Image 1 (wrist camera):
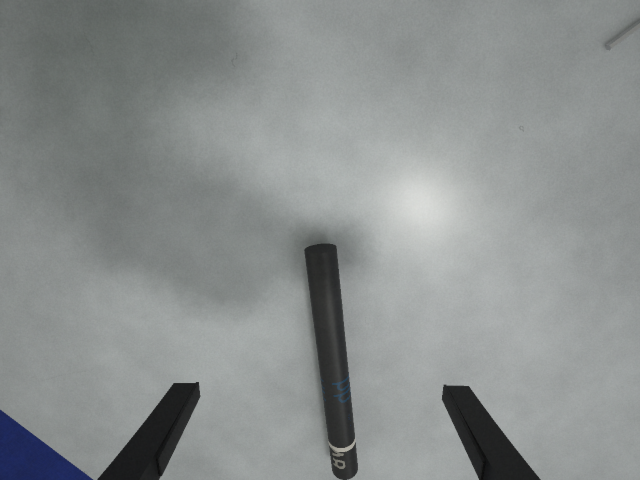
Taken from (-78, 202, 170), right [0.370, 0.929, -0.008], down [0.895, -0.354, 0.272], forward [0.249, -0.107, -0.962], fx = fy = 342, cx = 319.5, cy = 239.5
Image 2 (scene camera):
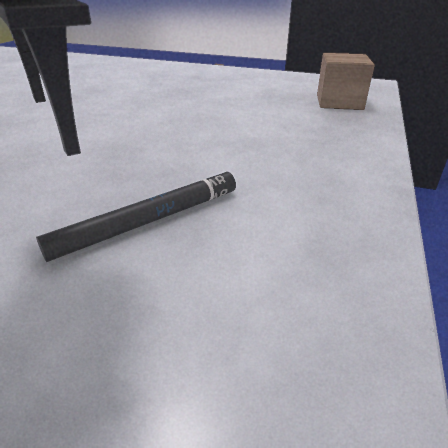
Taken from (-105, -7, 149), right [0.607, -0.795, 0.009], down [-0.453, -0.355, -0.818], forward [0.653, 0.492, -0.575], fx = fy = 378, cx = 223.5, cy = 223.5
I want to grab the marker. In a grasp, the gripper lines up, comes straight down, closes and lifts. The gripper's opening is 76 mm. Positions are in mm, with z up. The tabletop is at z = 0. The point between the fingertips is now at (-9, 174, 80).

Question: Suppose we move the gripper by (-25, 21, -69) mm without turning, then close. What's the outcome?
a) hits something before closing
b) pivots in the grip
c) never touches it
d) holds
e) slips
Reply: c

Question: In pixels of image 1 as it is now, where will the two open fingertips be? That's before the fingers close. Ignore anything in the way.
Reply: (264, 236) and (421, 237)

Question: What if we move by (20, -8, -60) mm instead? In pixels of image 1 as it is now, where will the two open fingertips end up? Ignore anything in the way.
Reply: (245, 341) and (397, 343)

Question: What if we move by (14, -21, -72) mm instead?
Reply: (223, 328) and (365, 330)

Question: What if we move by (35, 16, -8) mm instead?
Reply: (292, 436) and (506, 438)

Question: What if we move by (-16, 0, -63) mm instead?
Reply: (230, 272) and (388, 273)

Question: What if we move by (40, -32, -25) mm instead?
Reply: (197, 446) and (377, 448)

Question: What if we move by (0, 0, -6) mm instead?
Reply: (205, 377) and (436, 379)

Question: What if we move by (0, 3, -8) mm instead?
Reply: (215, 370) and (442, 373)

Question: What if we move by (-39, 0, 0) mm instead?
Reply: (136, 280) and (403, 283)
